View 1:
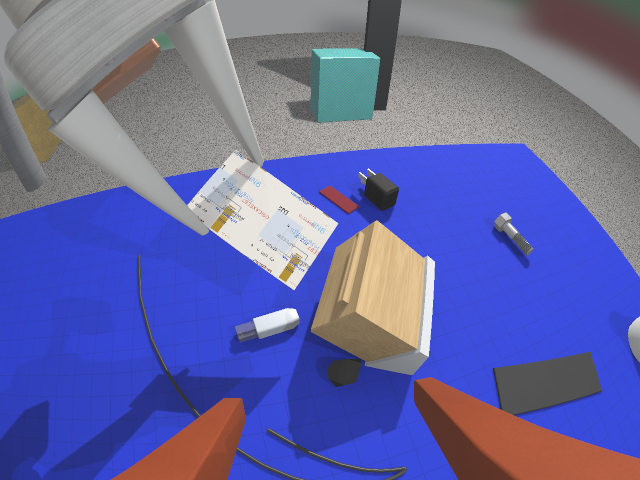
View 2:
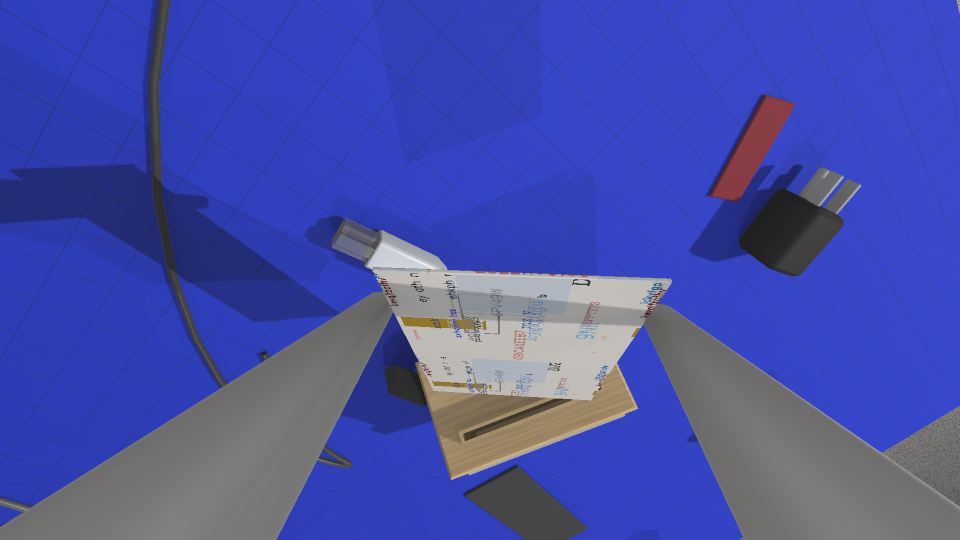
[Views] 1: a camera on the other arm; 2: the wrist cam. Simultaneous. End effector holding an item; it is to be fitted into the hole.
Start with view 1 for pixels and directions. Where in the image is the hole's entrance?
(349,264)
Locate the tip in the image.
(317,255)
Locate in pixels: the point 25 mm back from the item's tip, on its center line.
(285,233)
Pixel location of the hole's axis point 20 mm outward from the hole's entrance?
(326,247)
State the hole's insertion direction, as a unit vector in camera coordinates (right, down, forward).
[0.78, 0.55, 0.30]
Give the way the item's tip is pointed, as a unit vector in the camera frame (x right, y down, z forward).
[0.81, 0.58, 0.10]
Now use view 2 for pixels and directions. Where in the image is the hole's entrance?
(531,411)
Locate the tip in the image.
(511,394)
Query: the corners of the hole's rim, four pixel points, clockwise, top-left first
(462,433), (598,381), (601,389), (464,441)
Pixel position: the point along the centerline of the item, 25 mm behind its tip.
(512,373)
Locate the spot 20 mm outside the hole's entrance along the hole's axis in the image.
(529,409)
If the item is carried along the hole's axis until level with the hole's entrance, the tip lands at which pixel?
(515,397)
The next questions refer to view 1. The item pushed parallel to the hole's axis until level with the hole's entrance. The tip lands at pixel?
(341,272)
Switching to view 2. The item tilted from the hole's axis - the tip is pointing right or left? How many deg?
5° left
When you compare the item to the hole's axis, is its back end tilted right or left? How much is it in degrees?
5° right
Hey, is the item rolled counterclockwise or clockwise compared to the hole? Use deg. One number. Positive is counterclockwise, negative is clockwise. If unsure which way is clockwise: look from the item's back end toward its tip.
-23
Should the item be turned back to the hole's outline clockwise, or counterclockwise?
counterclockwise
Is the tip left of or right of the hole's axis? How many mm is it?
6.1 mm left
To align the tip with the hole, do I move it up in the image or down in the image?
down
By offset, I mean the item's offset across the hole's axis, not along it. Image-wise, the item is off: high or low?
High
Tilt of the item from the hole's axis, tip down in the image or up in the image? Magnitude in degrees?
11° down
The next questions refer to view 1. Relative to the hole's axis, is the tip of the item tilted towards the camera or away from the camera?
towards
